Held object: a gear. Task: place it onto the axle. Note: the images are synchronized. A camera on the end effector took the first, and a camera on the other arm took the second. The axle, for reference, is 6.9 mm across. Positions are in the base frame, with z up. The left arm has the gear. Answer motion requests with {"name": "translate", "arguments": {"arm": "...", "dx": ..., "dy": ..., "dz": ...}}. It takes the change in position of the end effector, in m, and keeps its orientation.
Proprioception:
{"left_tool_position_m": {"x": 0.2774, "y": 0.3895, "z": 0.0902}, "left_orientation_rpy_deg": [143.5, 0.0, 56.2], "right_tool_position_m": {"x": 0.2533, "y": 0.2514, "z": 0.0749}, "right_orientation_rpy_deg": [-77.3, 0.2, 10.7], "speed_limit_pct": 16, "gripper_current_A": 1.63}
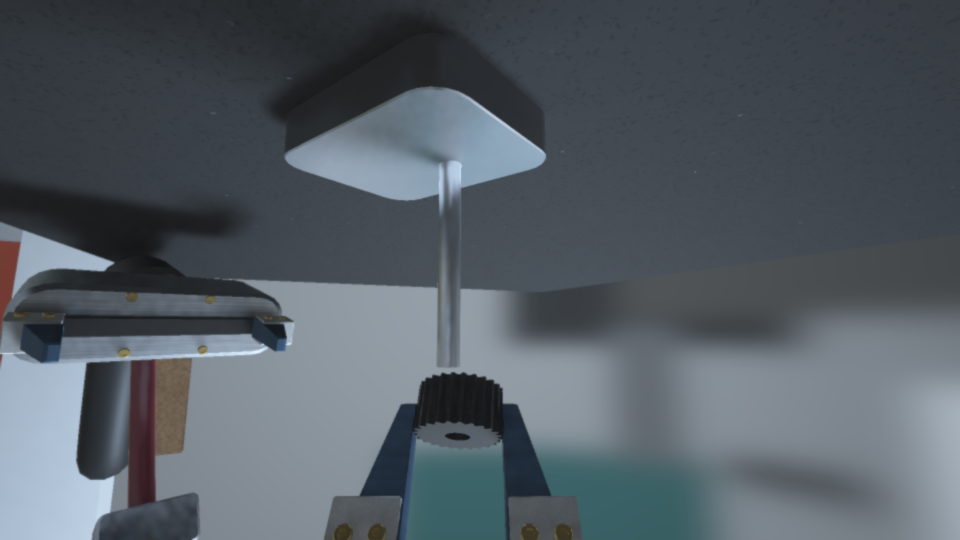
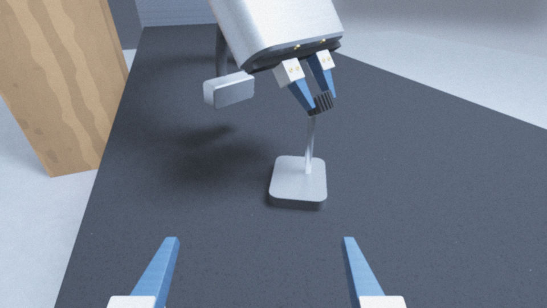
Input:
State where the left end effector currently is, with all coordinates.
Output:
{"x": 0.2774, "y": 0.3895, "z": 0.0902}
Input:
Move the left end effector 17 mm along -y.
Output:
{"name": "translate", "arguments": {"arm": "left", "dx": 0.0000, "dy": -0.0170, "dz": 0.0000}}
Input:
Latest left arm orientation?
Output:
[143.5, 0.0, 56.2]
